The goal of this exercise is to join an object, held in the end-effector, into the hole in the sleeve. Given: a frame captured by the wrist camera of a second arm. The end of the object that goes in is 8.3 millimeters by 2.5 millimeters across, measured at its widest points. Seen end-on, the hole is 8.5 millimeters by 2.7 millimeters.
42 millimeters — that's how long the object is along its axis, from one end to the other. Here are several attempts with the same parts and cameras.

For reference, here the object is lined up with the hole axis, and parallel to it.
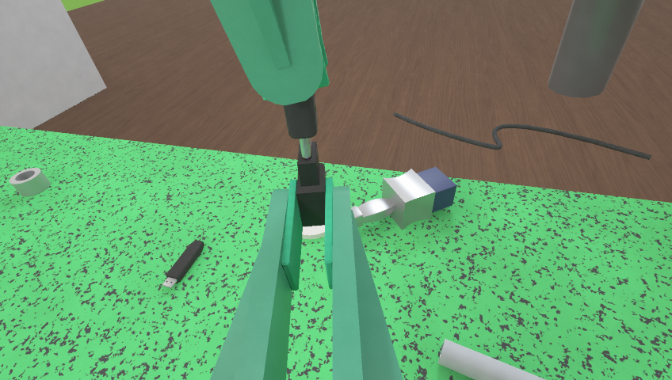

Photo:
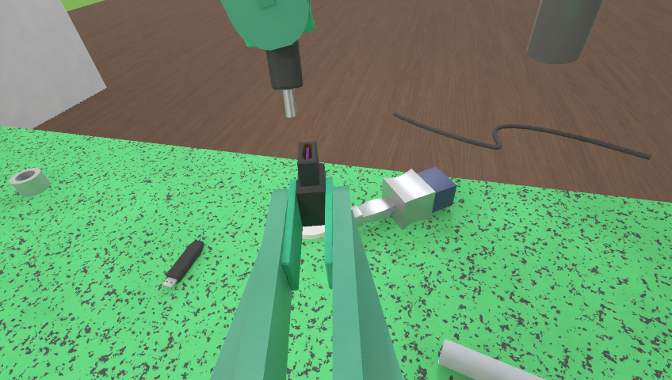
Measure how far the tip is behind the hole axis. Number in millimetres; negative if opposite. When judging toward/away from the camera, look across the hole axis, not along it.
-0.4
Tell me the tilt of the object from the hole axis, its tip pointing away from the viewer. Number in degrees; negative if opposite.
-15
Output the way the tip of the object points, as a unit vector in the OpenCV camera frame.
[0.08, 0.91, 0.40]

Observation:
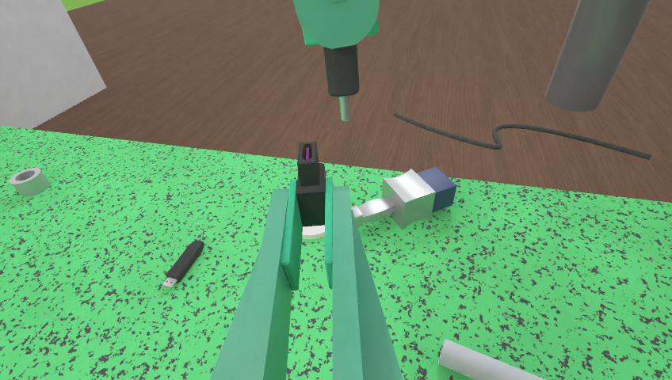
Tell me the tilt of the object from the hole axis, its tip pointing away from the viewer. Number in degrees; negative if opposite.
-3
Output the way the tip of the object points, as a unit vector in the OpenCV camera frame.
[0.10, 0.81, 0.58]

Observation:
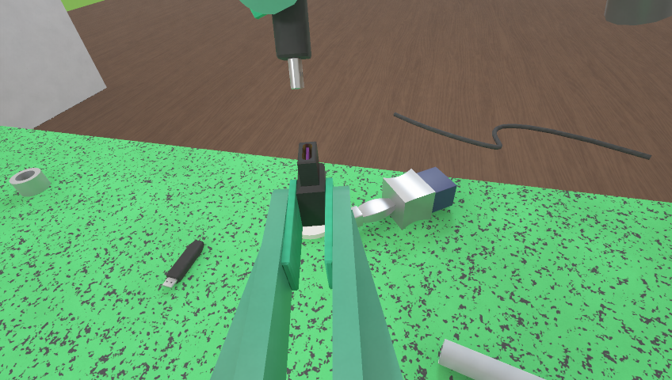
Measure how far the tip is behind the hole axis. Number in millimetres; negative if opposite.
0.0
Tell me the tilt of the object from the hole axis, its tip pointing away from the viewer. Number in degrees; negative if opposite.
-21
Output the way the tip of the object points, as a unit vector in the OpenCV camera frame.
[0.06, 0.95, 0.31]
